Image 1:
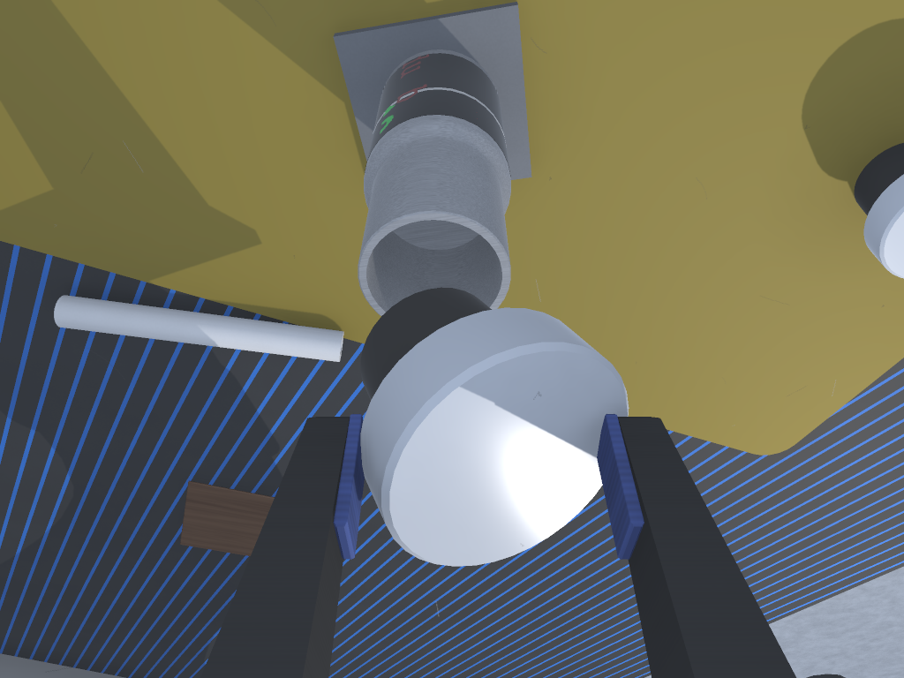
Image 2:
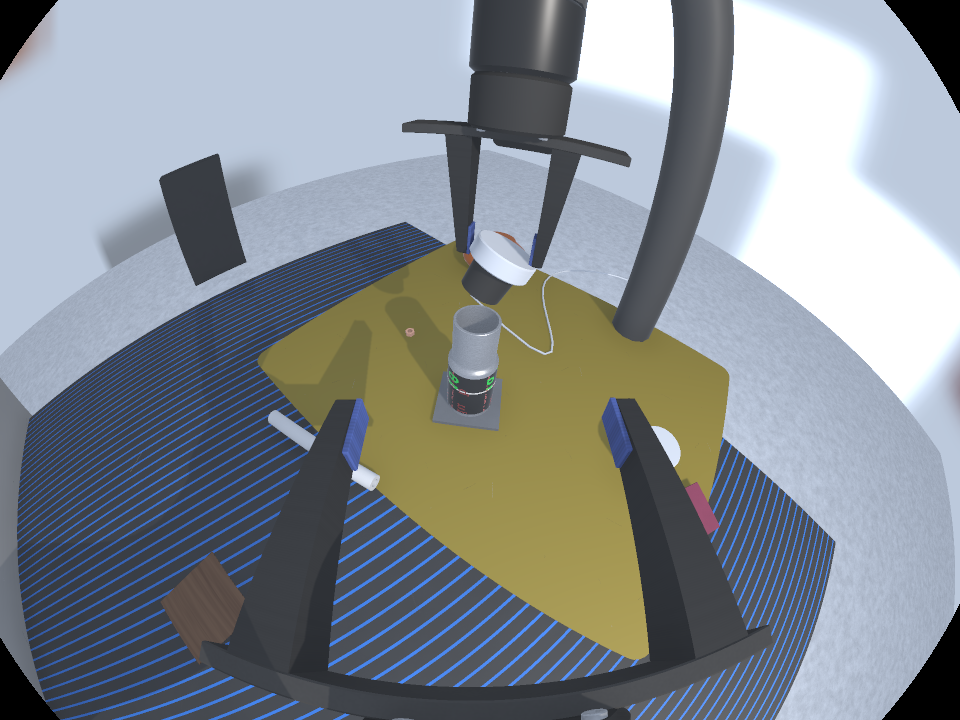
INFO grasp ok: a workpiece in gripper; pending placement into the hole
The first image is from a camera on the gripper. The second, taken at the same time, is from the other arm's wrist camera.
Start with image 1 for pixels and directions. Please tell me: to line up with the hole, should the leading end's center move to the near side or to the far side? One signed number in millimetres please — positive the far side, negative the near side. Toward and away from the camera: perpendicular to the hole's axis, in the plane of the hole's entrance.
0.1
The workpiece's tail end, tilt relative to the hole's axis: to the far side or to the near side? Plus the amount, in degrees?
12 degrees to the near side
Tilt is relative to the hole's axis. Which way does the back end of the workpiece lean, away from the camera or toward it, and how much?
Toward the camera, 12 degrees.
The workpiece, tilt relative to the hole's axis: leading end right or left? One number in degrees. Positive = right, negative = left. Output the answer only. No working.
-23
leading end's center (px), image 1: (431, 354)
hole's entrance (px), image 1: (434, 278)
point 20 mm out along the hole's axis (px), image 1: (432, 333)
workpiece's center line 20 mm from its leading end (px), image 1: (471, 407)
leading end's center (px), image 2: (480, 290)
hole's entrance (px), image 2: (477, 319)
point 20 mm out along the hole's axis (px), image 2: (479, 298)
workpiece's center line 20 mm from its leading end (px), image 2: (495, 269)
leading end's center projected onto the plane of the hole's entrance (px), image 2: (477, 319)
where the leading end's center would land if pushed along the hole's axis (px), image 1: (434, 278)
